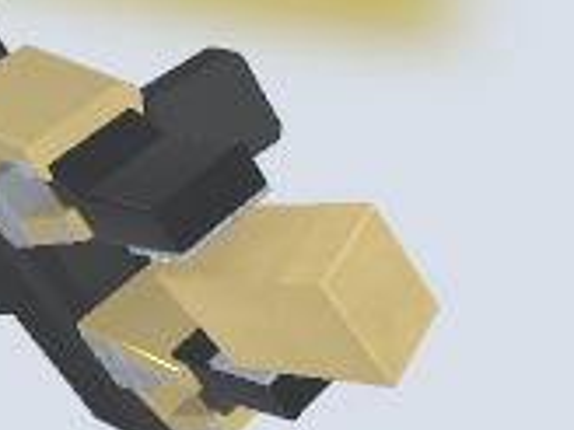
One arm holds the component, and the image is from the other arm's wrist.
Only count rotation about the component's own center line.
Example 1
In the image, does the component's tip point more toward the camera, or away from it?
toward
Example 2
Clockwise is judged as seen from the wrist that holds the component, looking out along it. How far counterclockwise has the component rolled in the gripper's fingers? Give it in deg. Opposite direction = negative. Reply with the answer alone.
-8
